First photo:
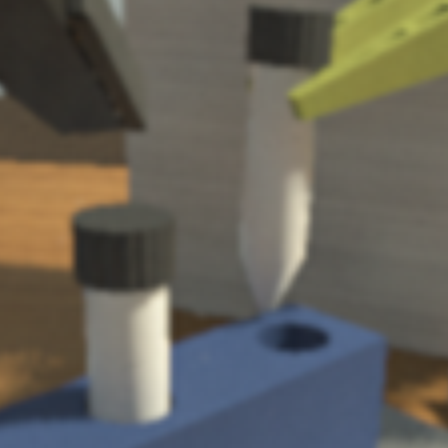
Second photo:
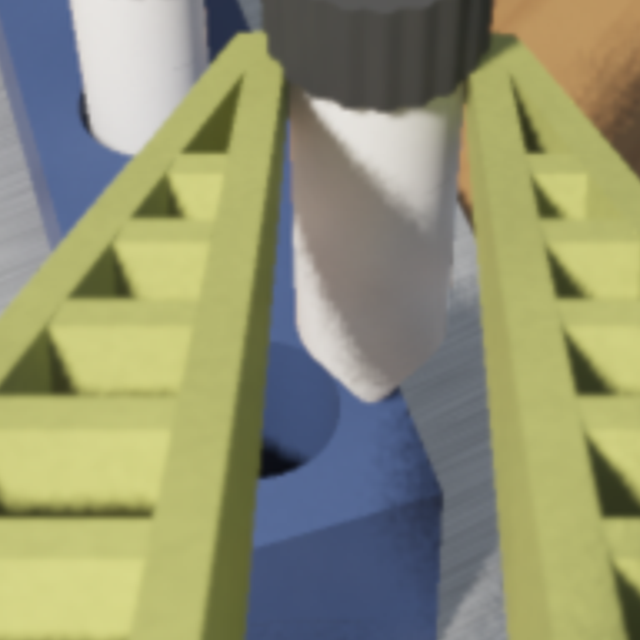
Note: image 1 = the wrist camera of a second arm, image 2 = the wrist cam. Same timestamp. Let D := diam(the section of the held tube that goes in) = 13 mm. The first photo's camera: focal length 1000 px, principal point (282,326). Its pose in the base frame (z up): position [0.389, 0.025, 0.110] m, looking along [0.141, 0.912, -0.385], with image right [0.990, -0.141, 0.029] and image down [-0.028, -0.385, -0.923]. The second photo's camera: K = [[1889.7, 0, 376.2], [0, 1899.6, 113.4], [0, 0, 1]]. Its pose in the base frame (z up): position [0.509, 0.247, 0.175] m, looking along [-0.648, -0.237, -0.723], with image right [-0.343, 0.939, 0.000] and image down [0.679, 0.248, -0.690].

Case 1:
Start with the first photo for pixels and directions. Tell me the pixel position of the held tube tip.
(266,307)
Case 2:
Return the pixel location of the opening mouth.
(292,337)
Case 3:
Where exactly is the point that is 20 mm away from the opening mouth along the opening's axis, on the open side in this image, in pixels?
(296,239)
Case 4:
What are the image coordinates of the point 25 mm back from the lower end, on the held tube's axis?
(277,186)
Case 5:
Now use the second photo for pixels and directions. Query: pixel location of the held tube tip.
(371,386)
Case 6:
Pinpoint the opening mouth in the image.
(257,407)
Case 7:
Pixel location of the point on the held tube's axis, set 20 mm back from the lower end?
(373,257)
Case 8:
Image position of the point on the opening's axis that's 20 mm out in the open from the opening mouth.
(246,268)
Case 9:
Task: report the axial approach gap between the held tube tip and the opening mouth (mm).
2.6
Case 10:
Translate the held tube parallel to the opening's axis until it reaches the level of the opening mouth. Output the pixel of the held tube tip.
(371,403)
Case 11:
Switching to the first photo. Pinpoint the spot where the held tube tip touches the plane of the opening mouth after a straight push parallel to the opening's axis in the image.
(266,319)
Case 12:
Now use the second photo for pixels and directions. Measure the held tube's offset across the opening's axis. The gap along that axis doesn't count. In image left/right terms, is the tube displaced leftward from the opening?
No
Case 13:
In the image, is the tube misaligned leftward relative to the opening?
No
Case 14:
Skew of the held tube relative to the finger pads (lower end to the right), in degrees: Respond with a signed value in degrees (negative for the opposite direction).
-1
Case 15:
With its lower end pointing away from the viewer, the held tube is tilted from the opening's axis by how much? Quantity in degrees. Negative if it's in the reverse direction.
4
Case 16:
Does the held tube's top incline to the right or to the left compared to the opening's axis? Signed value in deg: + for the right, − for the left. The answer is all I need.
0
